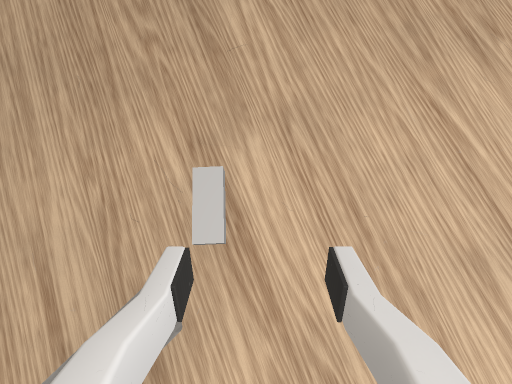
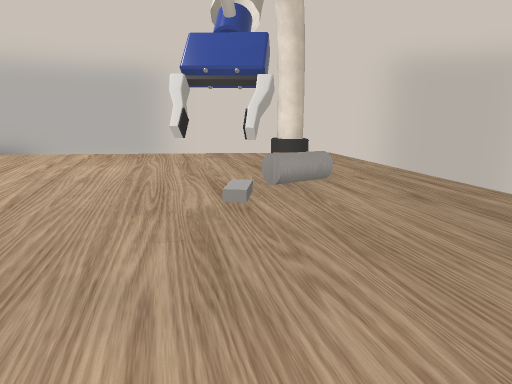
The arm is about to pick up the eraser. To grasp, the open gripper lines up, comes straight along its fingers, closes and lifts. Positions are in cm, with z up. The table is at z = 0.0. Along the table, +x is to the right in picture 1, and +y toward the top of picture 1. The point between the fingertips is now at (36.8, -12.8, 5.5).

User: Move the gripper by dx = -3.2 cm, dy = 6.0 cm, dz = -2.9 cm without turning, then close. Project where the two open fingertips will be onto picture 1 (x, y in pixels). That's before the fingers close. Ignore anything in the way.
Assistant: (156, 163) and (257, 162)

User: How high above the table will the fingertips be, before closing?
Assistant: 2.6 cm

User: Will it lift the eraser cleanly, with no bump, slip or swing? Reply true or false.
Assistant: false

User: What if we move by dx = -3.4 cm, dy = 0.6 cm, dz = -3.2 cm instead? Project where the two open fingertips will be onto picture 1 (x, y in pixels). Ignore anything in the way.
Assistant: (148, 251) and (255, 251)

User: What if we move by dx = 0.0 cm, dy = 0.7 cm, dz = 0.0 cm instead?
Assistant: (192, 247) and (325, 247)
